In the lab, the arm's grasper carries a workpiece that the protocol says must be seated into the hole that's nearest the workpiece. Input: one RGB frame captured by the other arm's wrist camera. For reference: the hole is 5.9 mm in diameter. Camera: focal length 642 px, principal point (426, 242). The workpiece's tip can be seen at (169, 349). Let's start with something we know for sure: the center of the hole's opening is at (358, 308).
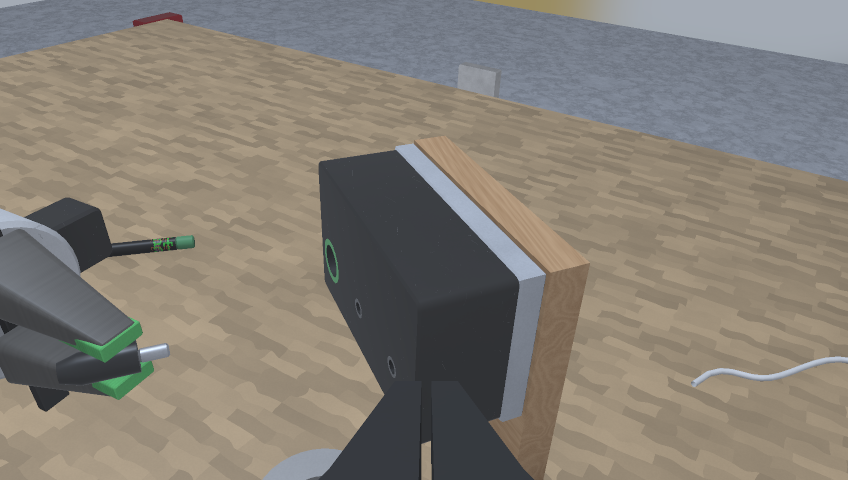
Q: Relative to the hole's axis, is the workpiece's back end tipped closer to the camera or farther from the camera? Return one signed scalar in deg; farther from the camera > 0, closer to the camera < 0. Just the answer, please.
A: -1
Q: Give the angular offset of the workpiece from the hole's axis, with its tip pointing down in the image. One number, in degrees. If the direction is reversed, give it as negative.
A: 1
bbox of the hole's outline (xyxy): [356, 301, 360, 315]
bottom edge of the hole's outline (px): (360, 315)
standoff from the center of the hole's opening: 77 mm
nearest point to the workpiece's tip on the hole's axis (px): (170, 353)
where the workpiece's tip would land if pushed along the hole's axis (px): (358, 304)
